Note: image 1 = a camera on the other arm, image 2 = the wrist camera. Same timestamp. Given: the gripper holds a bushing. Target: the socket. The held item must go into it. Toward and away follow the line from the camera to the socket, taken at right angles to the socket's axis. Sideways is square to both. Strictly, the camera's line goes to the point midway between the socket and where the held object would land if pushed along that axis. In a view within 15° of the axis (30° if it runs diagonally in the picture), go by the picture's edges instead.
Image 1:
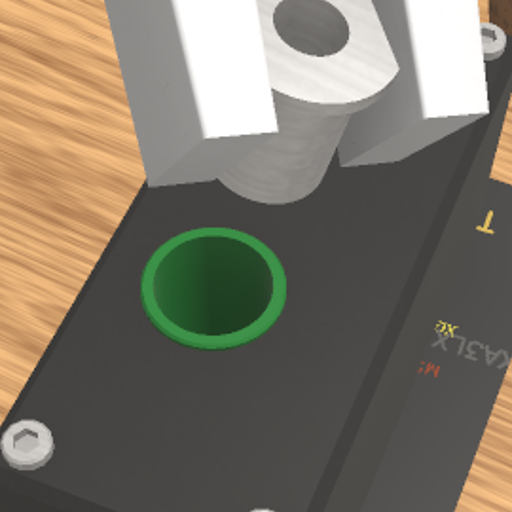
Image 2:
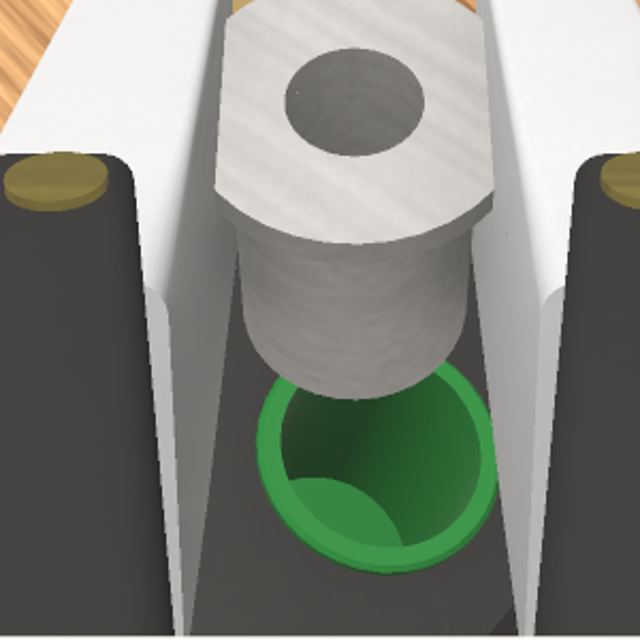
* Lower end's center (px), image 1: (264, 151)
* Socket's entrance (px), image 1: (213, 284)
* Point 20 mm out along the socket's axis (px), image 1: (209, 191)
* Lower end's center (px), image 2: (354, 300)
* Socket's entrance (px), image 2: (381, 446)
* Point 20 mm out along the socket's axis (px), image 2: (439, 336)
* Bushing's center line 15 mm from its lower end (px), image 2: (354, 167)
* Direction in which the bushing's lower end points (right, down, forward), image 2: [0.00, 0.68, 0.73]
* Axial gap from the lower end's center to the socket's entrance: 24.8 mm
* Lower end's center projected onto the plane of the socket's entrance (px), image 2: (293, 442)
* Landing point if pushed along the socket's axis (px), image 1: (262, 270)
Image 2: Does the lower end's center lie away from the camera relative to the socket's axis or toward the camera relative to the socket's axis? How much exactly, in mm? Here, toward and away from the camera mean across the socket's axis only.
Toward, 3.1 mm
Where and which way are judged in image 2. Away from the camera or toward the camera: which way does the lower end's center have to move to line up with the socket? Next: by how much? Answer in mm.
Away, 3.1 mm
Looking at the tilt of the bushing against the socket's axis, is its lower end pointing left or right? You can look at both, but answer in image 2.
Right
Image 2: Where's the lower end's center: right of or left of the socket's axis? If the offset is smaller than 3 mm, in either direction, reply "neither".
Left
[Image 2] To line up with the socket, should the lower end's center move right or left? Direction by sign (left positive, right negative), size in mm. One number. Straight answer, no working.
-6.5
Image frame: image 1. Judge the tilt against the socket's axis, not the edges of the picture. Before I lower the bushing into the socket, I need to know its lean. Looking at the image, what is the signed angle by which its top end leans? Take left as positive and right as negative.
-12.5°
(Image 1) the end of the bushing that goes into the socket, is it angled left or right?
left
